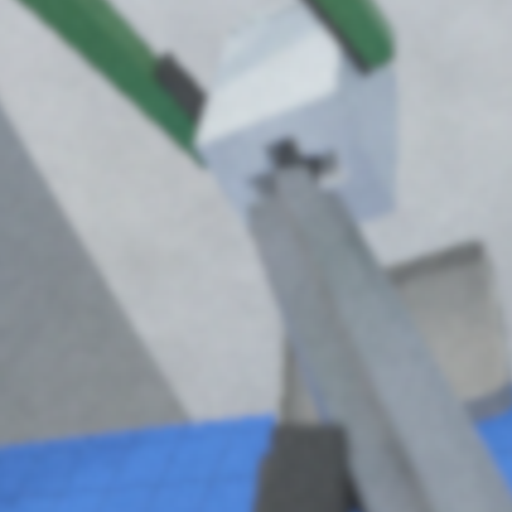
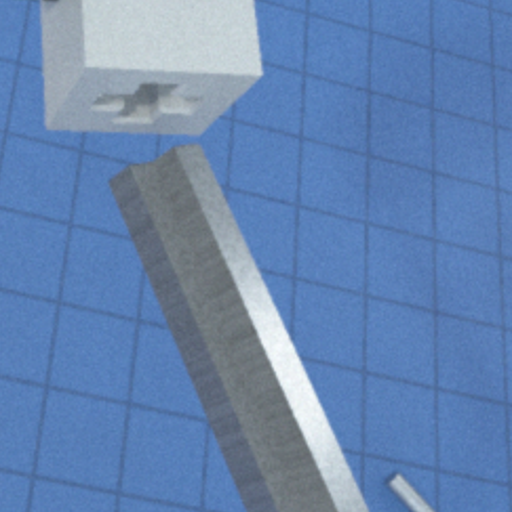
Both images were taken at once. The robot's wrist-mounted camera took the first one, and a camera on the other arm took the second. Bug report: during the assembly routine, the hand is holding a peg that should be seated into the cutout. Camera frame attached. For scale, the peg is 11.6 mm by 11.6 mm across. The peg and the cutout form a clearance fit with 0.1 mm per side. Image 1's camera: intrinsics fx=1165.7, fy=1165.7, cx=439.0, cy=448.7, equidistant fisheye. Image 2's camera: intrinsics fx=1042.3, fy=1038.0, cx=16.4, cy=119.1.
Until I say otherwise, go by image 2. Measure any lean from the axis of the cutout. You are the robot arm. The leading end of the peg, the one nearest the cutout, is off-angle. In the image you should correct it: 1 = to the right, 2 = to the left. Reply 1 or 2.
1
